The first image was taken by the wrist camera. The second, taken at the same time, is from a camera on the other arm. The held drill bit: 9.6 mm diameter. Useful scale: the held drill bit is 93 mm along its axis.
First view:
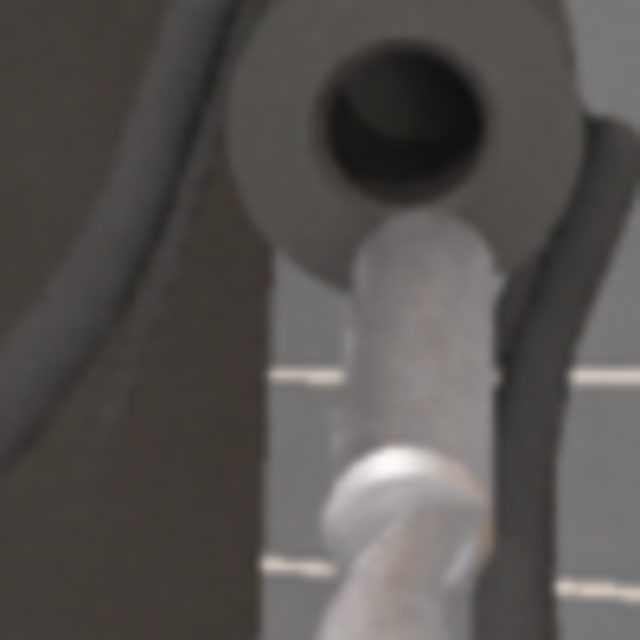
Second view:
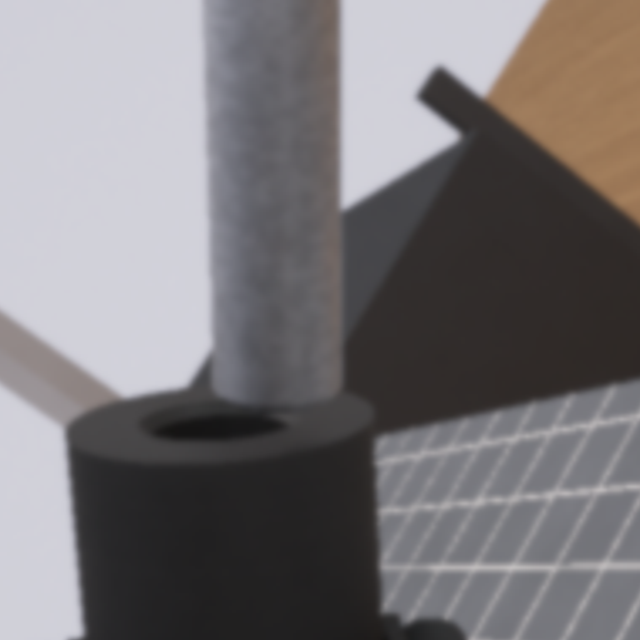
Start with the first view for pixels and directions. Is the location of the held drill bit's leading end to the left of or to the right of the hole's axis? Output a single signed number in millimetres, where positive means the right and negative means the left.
1.4
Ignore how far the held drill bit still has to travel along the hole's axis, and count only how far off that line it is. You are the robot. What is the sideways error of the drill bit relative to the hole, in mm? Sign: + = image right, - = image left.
+1.4 mm
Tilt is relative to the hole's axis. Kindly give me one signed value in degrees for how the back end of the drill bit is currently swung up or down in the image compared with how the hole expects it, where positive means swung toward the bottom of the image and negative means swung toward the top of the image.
+6°
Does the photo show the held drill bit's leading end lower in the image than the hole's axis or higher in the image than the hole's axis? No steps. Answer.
lower
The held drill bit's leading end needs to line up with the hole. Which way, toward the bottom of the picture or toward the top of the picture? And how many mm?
9.1 mm up
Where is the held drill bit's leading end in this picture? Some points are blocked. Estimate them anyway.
x=425, y=271
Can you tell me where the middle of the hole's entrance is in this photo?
x=405, y=131
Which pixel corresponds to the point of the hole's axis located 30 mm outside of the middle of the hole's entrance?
x=389, y=234
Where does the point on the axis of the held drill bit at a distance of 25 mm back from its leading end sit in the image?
x=415, y=414
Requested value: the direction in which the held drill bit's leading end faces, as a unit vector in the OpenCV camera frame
[-0.01, -0.39, 0.92]
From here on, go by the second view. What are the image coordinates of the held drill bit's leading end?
x=277, y=396
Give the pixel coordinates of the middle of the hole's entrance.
x=219, y=419
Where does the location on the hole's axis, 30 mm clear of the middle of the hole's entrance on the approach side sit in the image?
x=193, y=38
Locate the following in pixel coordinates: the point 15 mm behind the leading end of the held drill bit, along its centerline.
x=274, y=200
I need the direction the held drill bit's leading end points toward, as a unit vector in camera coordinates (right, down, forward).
[0.01, 0.95, 0.32]
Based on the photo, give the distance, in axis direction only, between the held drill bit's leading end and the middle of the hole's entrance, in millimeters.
3.5
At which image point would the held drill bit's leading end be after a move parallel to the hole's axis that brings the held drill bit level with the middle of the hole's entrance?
x=280, y=442
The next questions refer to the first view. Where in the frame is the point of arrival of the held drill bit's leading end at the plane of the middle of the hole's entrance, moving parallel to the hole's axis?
x=426, y=258
